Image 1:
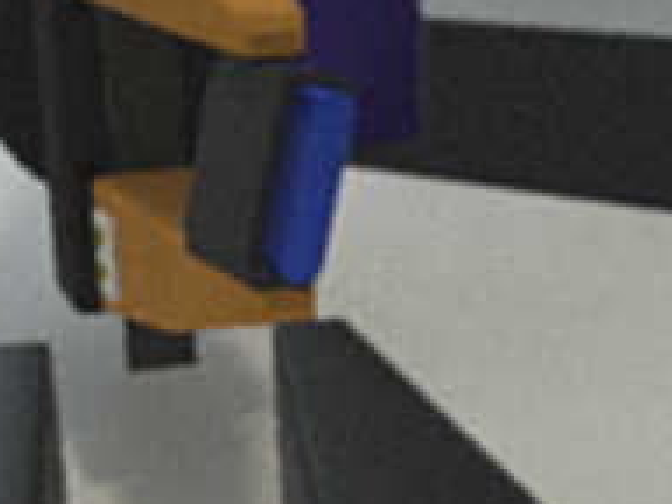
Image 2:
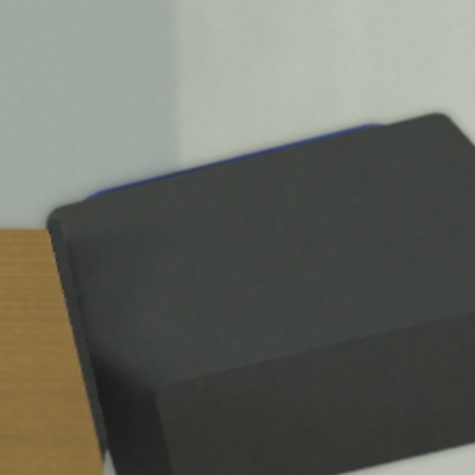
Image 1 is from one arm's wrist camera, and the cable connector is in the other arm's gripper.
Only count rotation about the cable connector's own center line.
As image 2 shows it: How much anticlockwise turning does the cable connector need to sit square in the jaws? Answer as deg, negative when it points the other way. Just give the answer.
-15
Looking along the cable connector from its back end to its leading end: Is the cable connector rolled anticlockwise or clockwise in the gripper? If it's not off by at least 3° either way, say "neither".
anticlockwise
